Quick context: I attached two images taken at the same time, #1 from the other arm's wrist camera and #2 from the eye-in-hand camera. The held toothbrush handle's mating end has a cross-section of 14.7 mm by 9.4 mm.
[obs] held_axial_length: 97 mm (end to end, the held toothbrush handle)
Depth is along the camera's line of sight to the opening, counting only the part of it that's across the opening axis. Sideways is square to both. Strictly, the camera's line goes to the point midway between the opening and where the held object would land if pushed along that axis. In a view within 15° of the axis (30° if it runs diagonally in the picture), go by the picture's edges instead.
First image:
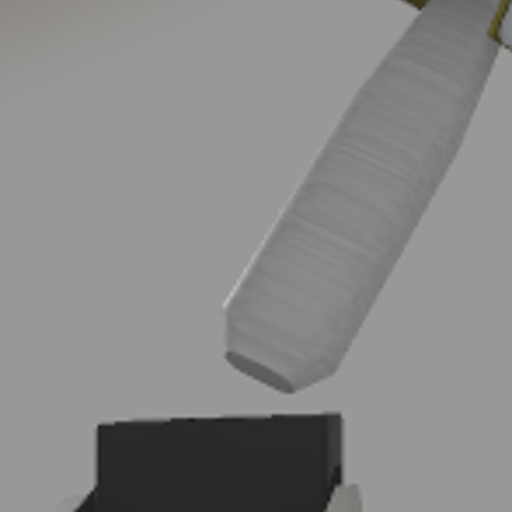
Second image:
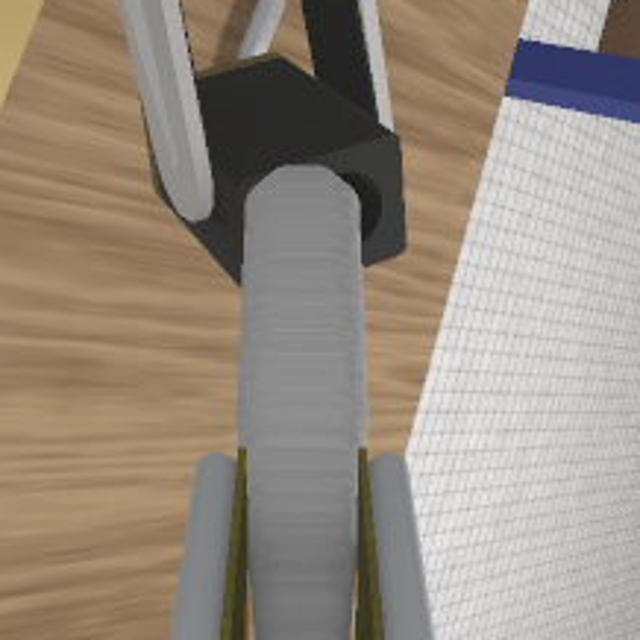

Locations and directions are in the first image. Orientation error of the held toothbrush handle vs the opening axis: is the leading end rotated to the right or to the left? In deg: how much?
30 deg left

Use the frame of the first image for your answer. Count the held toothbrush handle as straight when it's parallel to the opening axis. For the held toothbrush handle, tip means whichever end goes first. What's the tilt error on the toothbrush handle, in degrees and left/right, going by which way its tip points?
30° left

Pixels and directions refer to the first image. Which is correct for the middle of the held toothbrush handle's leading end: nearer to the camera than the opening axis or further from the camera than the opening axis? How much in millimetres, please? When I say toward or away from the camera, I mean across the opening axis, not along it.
11 mm nearer

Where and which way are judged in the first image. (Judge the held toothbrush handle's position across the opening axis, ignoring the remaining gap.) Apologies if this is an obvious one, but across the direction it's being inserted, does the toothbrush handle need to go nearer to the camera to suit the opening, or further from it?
further

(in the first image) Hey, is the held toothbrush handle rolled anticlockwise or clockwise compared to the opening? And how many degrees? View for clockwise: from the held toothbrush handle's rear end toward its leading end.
0 deg

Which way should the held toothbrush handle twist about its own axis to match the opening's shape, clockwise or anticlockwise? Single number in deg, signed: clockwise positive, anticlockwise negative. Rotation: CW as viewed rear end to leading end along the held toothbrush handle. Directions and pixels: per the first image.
0

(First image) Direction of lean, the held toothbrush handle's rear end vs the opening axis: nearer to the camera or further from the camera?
further

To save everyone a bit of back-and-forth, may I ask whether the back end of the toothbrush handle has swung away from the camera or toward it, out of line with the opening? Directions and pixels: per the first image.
Away
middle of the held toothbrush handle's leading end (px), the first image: [259, 373]
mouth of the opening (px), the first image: [225, 418]
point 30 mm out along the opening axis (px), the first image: [227, 159]
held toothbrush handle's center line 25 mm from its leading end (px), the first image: [365, 191]
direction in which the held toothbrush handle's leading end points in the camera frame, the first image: [-0.42, 0.73, -0.54]
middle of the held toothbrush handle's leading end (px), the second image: [302, 180]
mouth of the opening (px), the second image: [326, 219]
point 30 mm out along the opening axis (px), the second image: [444, 323]
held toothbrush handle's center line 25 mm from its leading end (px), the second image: [302, 340]
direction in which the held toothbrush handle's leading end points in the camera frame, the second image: [0.00, -0.70, 0.71]
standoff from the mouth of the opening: 5 mm
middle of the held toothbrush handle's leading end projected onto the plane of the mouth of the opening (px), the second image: [286, 166]
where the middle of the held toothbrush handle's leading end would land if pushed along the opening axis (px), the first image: [259, 419]
